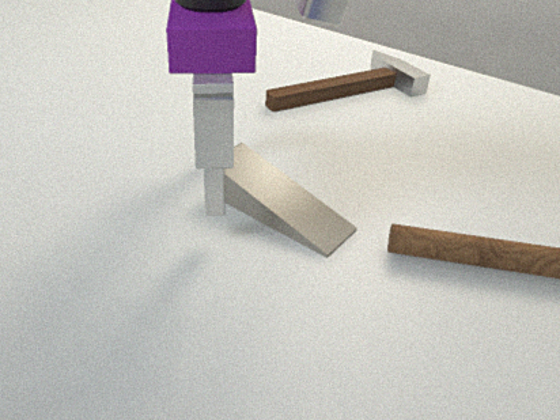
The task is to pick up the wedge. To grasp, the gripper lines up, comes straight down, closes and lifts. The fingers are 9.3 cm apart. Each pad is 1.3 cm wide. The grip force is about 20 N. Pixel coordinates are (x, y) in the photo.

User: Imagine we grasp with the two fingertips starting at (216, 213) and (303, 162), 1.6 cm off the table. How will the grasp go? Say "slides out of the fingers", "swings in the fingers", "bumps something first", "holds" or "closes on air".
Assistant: holds
